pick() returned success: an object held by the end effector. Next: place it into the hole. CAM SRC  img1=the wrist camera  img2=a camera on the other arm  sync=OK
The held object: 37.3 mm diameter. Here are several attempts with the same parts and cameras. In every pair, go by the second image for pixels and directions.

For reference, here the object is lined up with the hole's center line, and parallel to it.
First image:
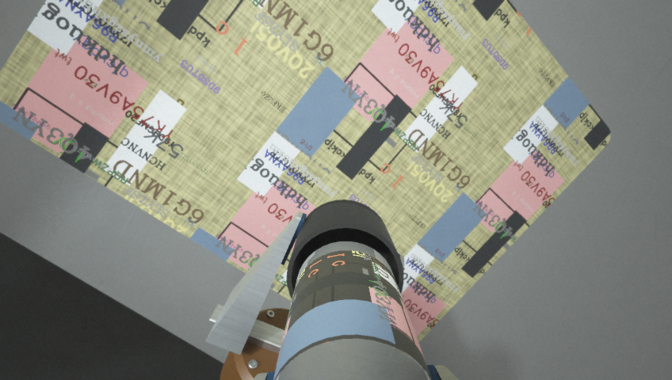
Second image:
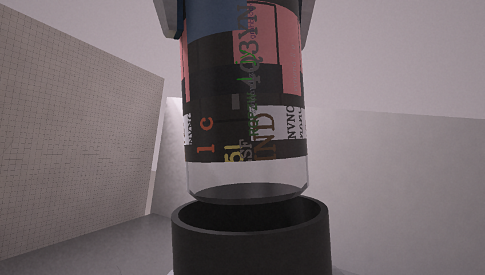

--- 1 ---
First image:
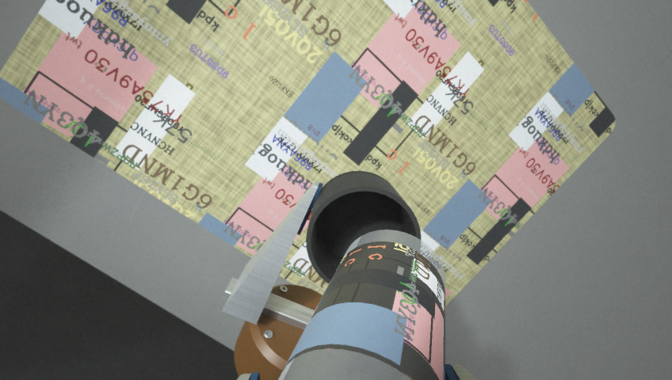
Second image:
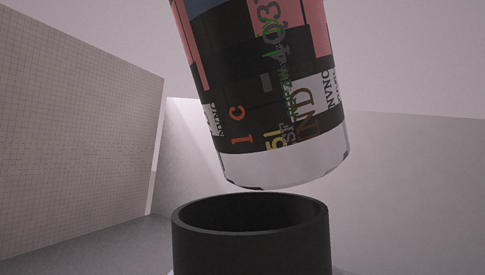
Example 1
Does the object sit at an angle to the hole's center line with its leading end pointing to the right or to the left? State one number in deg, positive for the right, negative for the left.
11

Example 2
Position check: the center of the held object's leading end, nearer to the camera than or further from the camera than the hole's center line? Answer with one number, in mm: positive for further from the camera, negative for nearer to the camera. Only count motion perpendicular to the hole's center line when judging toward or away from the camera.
-1.2

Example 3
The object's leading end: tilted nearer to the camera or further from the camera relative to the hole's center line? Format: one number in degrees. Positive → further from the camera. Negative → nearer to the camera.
15
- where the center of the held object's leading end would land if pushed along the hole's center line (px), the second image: [287, 206]

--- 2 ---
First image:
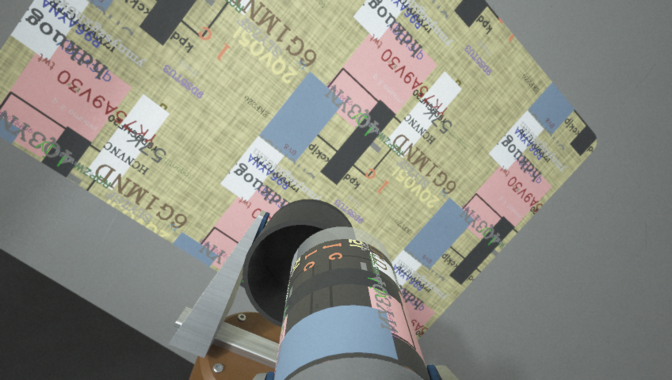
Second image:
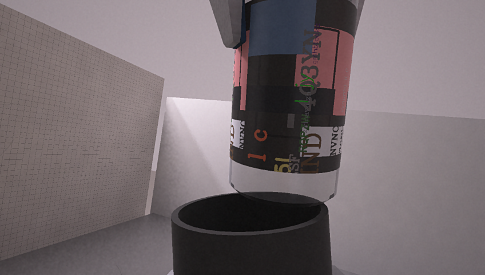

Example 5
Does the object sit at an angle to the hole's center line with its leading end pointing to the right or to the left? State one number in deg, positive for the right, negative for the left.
-7

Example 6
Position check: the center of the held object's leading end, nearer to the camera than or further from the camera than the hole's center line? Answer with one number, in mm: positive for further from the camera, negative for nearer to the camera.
12.0

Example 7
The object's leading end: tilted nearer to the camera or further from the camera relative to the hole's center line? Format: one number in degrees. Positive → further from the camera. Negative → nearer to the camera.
9
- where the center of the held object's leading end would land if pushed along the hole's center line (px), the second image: [280, 197]

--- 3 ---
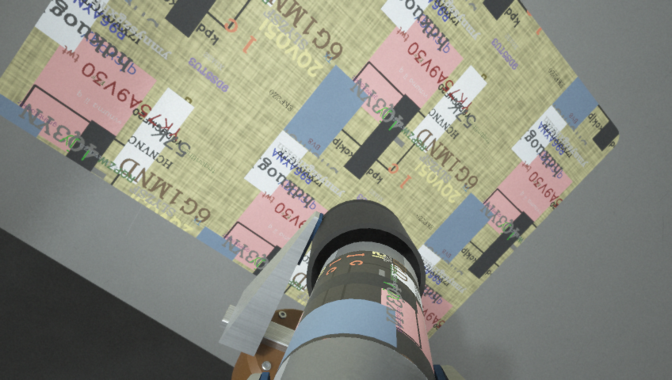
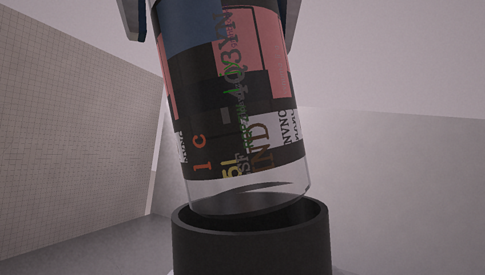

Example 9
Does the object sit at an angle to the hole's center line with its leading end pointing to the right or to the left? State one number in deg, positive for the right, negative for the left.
8

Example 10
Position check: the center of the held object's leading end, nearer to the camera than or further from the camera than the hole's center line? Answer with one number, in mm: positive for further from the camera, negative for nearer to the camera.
-0.4

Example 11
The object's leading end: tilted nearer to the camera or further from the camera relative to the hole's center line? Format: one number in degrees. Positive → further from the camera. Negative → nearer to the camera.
4
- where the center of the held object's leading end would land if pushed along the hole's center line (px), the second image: [251, 206]
